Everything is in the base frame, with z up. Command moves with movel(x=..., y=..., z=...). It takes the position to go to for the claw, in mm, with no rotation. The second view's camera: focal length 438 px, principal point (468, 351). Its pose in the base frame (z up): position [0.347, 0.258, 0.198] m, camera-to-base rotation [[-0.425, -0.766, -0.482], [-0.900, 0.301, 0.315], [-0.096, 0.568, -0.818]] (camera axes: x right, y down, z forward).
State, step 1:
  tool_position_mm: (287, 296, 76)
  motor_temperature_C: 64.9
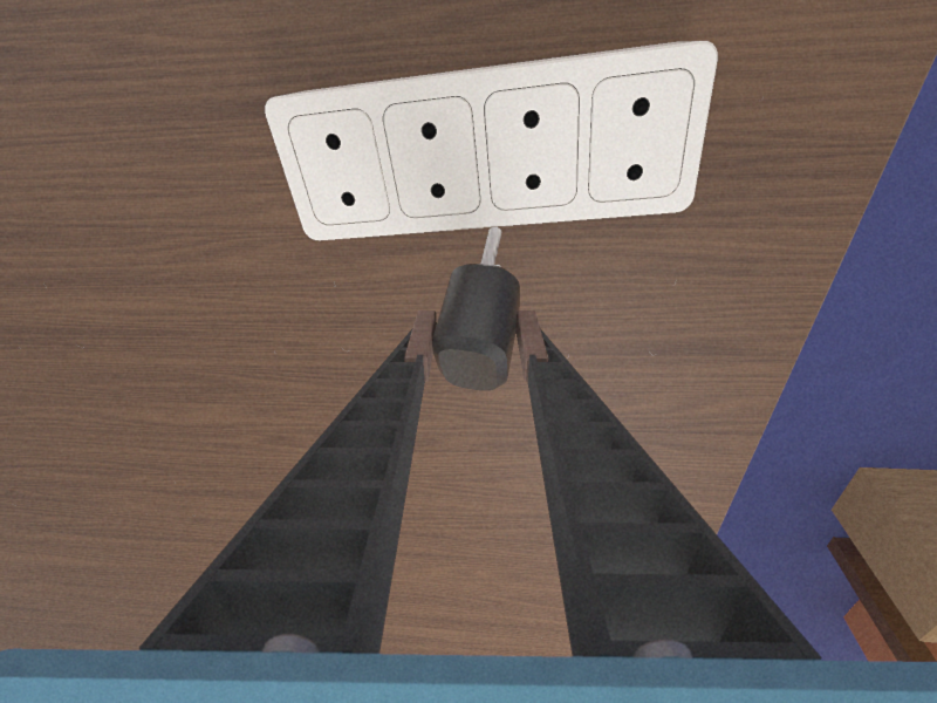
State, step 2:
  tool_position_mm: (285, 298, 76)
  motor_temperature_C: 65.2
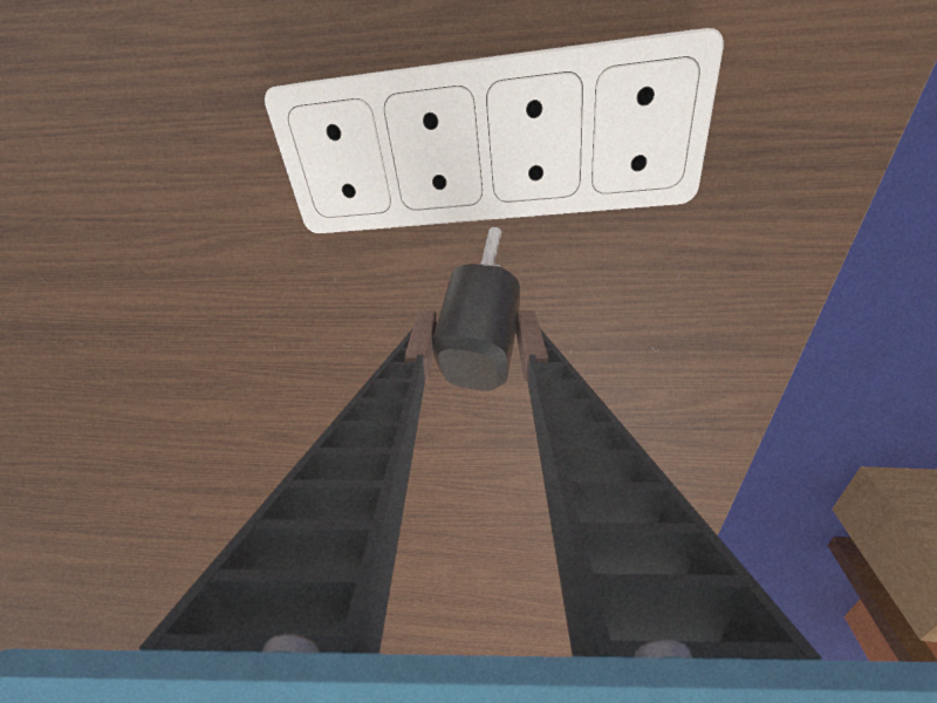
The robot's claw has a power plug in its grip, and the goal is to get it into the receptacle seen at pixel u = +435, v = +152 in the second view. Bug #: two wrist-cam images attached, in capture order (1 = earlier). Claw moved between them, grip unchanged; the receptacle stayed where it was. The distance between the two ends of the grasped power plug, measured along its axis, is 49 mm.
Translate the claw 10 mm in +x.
movel(x=295, y=298, z=76)
